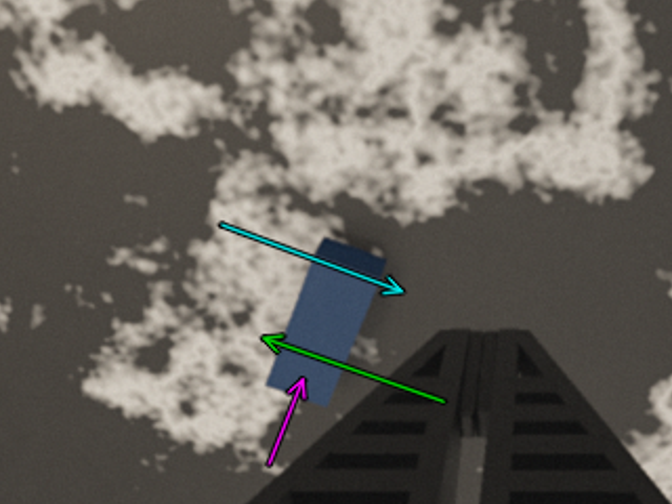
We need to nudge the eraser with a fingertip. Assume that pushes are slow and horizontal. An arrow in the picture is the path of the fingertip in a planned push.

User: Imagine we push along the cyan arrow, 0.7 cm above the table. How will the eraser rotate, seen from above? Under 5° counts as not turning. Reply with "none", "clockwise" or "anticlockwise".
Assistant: clockwise
